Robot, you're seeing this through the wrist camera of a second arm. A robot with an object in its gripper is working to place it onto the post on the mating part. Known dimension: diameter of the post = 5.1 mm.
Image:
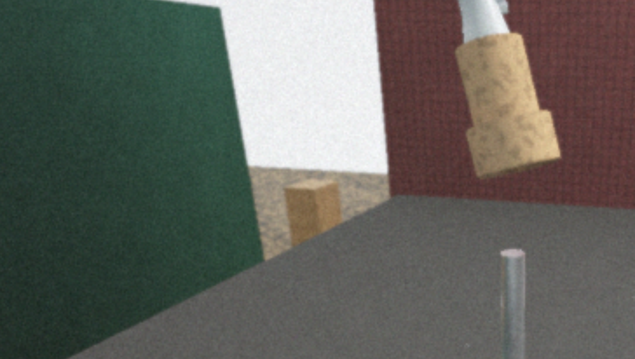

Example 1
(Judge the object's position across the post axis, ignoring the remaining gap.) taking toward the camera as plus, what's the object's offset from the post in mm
+2.4 mm
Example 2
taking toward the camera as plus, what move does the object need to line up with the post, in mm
-2.4 mm
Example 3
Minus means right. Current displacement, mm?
-1.4 mm
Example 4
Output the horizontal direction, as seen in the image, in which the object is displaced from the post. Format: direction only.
right
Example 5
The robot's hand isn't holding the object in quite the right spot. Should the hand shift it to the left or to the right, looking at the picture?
It should shift it to the left.
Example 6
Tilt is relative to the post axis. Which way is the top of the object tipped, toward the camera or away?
away
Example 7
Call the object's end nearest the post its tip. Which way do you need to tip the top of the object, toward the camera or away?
toward
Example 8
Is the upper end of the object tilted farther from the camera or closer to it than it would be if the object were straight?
farther
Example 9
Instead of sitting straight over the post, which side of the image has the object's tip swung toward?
Right
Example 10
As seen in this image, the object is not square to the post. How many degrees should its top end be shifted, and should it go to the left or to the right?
14.1 degrees, to the right
